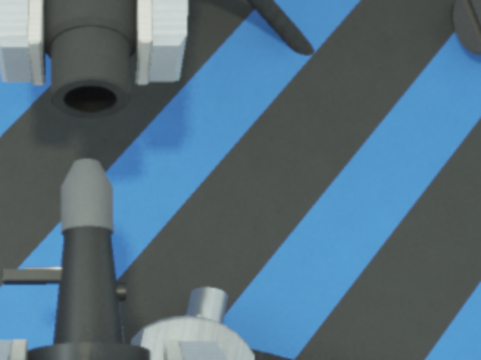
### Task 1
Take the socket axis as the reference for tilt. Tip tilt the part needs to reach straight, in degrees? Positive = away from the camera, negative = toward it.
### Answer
+6°
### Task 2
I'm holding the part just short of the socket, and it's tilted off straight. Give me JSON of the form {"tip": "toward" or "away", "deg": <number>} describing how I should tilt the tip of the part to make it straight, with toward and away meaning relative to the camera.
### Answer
{"tip": "away", "deg": 6}
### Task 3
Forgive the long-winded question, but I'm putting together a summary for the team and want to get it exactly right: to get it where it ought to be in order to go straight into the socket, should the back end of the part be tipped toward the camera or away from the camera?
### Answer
Toward
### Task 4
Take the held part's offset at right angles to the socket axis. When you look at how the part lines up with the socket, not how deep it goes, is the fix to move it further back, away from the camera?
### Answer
Yes
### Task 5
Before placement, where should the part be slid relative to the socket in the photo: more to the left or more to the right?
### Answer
It should be slid more to the right.
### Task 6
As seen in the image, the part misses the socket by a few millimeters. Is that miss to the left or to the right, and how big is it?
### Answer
To the left, 0.6 mm
